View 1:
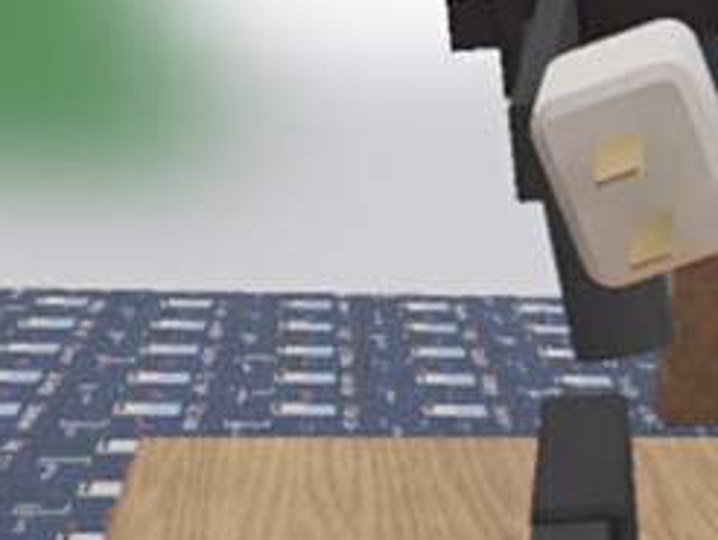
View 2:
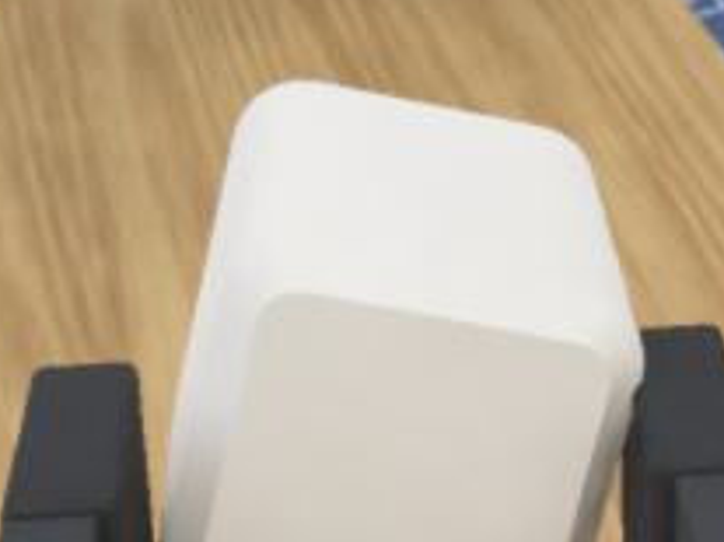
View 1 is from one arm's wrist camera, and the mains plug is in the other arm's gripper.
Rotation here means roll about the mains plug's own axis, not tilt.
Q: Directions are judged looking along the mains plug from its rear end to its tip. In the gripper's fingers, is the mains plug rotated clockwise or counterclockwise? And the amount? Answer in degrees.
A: Clockwise, 16°
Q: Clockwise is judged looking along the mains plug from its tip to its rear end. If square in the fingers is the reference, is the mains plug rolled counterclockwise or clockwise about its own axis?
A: Counterclockwise
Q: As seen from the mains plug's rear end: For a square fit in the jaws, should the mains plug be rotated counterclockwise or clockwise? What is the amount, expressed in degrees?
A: Counterclockwise, 16°
